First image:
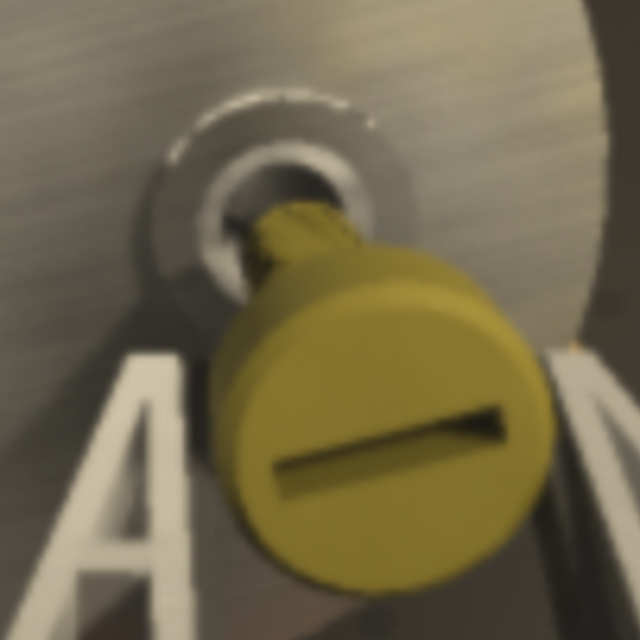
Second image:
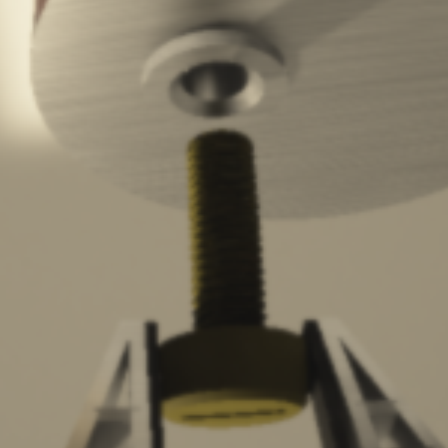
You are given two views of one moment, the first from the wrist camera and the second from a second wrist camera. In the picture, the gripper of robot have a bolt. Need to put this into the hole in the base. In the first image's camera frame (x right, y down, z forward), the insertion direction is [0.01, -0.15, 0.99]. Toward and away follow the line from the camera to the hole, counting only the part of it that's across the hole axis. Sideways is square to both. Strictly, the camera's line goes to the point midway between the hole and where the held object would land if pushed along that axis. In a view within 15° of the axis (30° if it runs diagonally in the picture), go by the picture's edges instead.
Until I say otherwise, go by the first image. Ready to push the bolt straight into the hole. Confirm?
Yes. It's lined up and straight, so slide it straight in.

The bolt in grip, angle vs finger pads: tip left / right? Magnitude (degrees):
0°
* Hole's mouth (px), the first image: (286, 228)
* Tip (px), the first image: (302, 261)
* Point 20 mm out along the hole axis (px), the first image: (316, 298)
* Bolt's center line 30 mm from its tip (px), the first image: (364, 396)
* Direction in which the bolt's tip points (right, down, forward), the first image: [0.00, -0.15, 0.99]
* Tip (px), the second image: (219, 146)
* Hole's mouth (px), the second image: (216, 91)
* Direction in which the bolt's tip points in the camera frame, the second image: [0.02, -0.87, 0.49]
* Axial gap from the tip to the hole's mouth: 9.9 mm
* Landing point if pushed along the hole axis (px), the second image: (215, 90)
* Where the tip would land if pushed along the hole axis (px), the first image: (288, 229)

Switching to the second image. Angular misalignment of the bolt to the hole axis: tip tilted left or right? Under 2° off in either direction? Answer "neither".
neither
